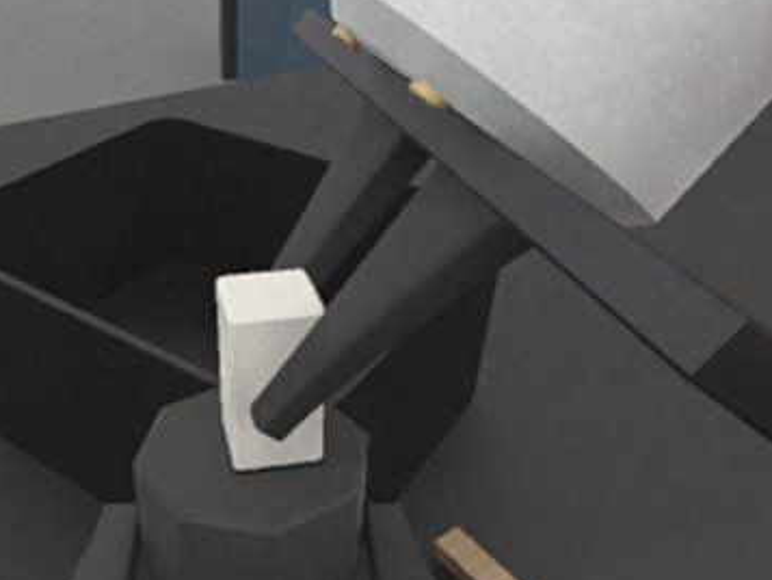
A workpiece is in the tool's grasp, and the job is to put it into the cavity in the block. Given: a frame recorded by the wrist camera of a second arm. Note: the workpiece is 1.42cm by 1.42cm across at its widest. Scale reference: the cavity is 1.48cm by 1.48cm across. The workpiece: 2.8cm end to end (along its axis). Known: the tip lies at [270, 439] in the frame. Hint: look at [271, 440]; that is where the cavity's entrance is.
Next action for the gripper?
It's lined up and straight, so slide it straight in.
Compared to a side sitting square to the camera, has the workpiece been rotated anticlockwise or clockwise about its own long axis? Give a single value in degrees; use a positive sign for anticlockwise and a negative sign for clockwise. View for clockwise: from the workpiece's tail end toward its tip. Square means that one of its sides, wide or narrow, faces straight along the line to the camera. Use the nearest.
11
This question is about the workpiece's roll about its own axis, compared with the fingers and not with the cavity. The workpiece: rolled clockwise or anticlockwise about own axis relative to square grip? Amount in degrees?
0°
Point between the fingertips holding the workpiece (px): [251, 386]
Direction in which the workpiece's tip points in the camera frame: [0.02, 0.88, 0.47]
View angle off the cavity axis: 51°
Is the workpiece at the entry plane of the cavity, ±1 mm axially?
Yes
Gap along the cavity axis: 0 mm
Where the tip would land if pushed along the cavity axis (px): [270, 440]
